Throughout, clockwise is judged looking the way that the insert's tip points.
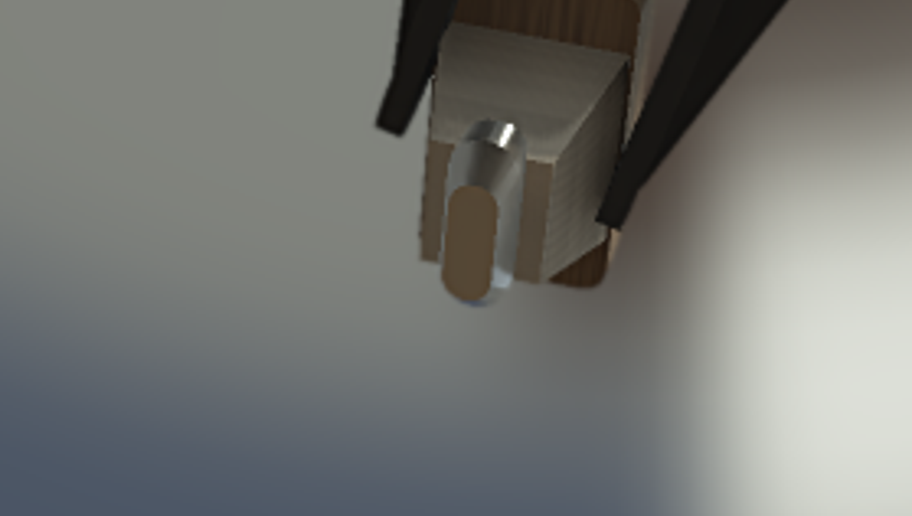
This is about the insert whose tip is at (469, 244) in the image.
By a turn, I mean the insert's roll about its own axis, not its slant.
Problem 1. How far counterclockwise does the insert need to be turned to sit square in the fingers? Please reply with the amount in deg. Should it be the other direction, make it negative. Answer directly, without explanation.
14
